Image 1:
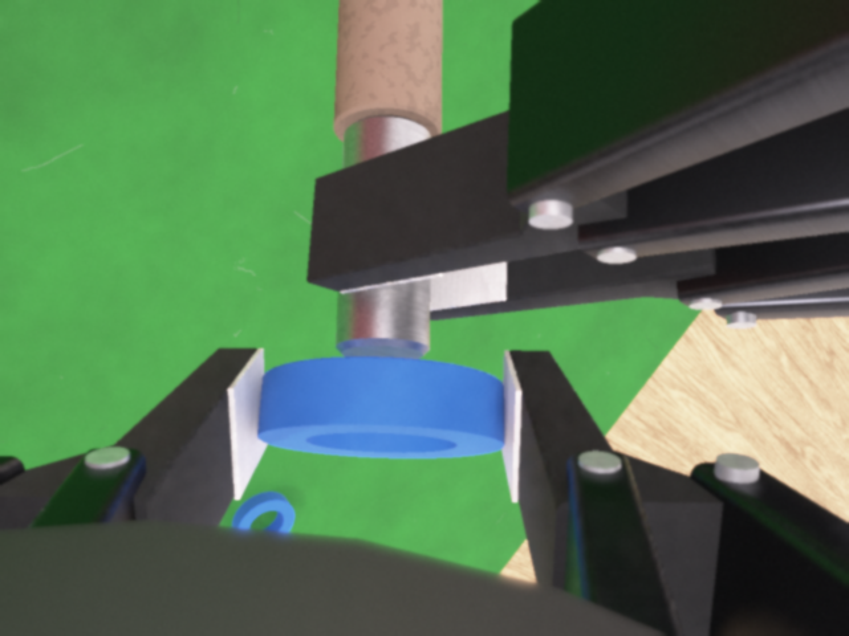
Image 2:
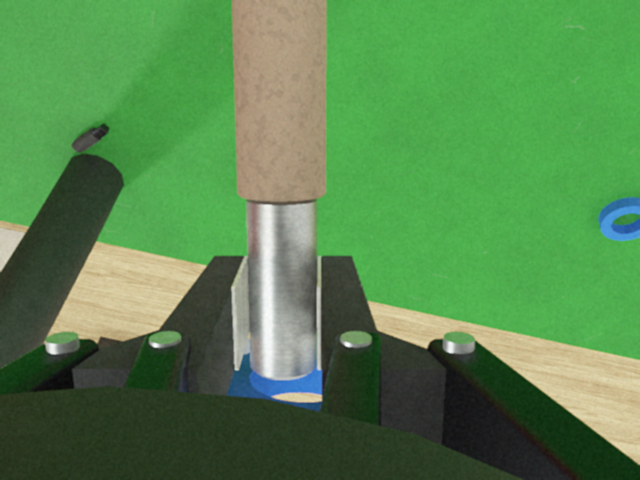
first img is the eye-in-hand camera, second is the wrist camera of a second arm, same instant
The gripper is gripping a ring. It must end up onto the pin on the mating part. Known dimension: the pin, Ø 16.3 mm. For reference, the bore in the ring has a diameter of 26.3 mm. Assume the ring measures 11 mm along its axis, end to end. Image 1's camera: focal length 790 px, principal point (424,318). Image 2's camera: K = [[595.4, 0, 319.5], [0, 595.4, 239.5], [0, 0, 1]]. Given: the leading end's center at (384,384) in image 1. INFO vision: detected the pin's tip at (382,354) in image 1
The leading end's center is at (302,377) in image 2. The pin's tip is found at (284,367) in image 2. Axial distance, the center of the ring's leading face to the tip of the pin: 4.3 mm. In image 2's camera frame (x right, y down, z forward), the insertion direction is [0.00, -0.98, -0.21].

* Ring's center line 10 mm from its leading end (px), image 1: (381,440)
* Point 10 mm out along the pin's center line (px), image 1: (381,412)
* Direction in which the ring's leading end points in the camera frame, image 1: [0.03, -0.96, 0.28]
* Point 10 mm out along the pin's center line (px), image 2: (284,405)
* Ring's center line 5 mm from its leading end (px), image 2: (302,396)
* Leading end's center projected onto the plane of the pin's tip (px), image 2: (302,361)
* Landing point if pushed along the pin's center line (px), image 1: (384,360)
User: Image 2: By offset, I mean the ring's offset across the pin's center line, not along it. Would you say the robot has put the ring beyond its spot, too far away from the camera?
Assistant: Yes
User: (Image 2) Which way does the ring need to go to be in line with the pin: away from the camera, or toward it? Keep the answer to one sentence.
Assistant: It needs to go toward the camera.
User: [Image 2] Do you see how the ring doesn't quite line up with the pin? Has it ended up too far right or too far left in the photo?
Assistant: It's ended up too far right.
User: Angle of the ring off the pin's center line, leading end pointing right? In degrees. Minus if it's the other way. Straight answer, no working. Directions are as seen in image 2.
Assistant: 2
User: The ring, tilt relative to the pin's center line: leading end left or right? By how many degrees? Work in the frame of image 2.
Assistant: Right, 2 degrees
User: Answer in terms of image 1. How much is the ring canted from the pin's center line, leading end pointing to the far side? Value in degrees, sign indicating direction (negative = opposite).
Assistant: 2
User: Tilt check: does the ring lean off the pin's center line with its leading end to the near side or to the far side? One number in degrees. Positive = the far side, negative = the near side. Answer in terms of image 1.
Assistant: 2
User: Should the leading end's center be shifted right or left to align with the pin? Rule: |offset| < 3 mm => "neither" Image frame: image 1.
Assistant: neither
